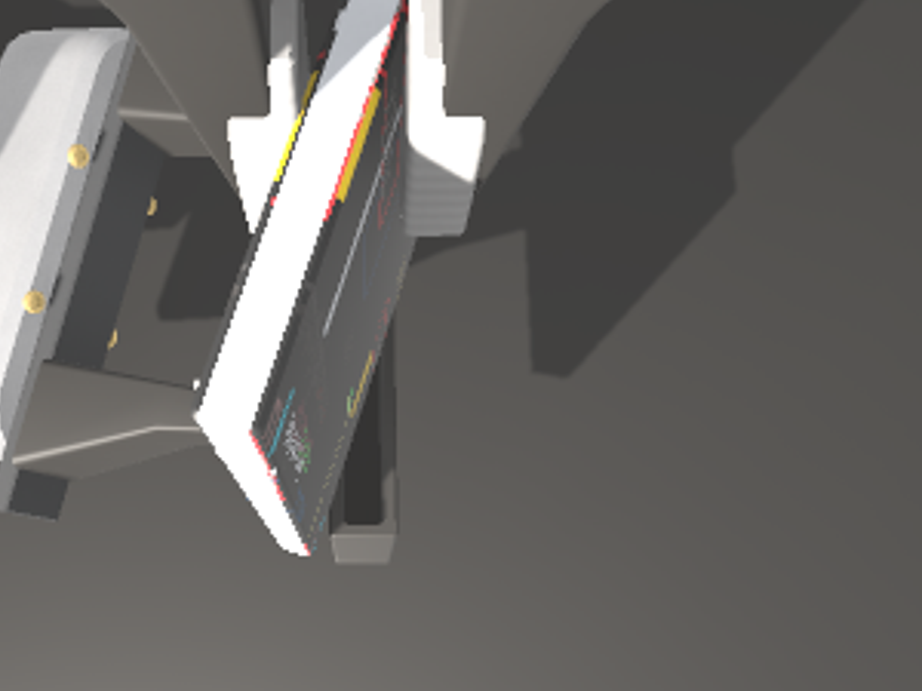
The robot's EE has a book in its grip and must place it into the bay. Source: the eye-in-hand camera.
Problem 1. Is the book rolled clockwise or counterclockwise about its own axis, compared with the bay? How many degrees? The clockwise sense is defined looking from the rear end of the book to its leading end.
clockwise, 18°
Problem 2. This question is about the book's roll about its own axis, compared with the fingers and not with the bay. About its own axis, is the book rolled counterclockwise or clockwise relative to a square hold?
clockwise
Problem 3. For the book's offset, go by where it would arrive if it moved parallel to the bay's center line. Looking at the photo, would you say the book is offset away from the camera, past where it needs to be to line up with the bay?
No
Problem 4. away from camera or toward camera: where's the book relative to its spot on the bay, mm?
toward camera, 7.0 mm
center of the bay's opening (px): [361, 318]
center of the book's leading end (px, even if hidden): [360, 355]
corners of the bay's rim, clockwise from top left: [340, 131], [380, 131], [385, 524], [341, 525]
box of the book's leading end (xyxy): [282, 174, 431, 555]
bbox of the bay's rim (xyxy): [340, 131, 385, 525]
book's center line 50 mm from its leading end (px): [360, 215]
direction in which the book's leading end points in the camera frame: [-0.01, 0.21, 0.98]
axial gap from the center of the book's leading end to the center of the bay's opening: 0.1 mm
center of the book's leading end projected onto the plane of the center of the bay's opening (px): [360, 356]
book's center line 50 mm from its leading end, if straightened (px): [360, 215]
